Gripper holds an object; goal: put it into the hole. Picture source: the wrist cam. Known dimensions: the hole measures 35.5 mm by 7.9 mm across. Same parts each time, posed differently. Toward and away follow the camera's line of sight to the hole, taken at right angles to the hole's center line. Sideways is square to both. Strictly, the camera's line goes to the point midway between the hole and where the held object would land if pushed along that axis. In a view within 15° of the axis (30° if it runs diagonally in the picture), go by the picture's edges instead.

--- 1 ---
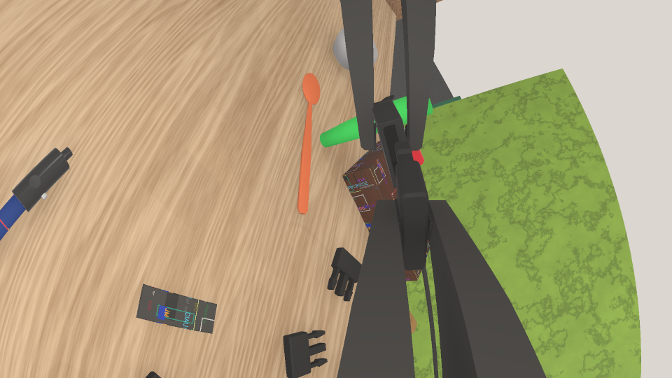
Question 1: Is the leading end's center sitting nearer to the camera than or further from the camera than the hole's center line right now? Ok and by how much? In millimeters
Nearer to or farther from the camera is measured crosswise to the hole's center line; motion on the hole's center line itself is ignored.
0 mm

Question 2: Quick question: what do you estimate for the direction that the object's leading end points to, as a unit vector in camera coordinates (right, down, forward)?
[0.08, -0.58, 0.81]

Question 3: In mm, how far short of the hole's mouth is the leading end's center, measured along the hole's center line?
13 mm

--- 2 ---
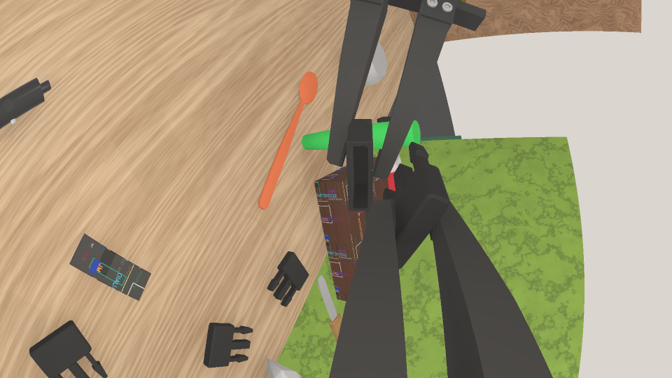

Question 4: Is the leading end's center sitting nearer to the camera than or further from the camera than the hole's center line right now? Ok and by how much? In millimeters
4 mm nearer

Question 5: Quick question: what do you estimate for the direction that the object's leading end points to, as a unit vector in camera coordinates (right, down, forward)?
[0.08, -0.59, 0.81]

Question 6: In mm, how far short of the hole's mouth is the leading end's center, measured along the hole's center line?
0 mm

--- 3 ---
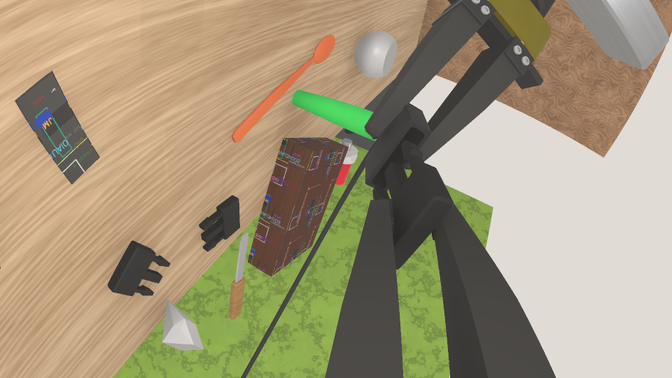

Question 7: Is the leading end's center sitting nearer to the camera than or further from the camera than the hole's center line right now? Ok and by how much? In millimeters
3 mm further

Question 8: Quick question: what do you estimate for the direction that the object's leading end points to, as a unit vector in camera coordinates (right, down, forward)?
[-0.04, -0.61, 0.79]

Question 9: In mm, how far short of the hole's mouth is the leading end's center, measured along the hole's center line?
4 mm

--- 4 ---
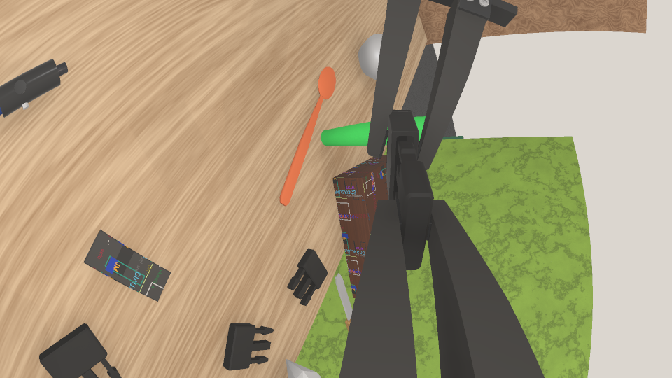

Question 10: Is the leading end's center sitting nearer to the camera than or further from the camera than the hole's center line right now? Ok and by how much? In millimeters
0 mm

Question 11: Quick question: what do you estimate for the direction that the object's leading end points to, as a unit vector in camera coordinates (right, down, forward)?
[0.08, -0.58, 0.81]

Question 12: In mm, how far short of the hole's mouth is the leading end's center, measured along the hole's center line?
0 mm

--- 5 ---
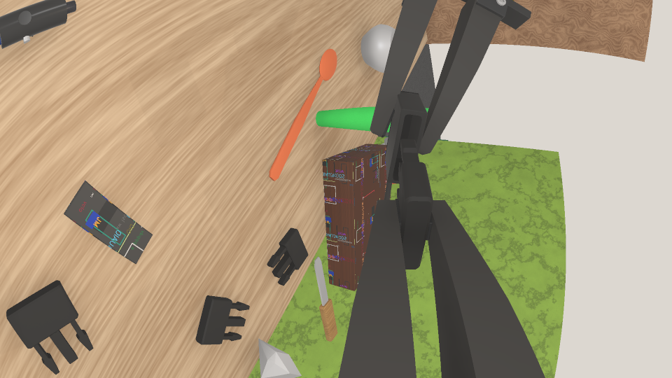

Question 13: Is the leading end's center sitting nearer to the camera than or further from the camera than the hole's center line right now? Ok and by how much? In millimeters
6 mm further

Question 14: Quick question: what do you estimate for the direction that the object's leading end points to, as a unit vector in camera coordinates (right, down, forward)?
[0.11, -0.63, 0.77]

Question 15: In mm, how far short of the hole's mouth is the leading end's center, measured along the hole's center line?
6 mm

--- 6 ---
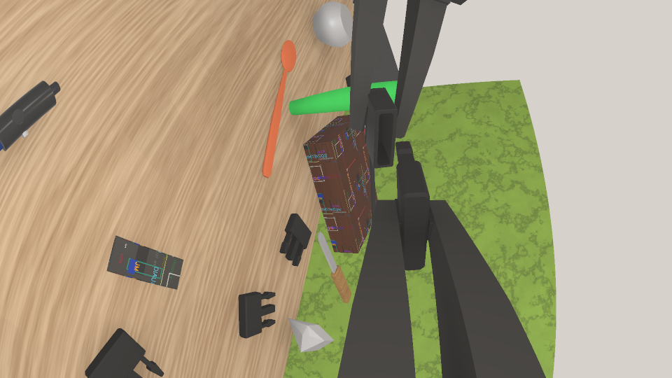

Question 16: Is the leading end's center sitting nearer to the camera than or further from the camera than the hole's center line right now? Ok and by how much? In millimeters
6 mm nearer

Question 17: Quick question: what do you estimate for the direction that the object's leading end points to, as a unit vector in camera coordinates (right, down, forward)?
[0.08, -0.58, 0.81]

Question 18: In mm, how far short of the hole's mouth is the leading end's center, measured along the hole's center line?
33 mm
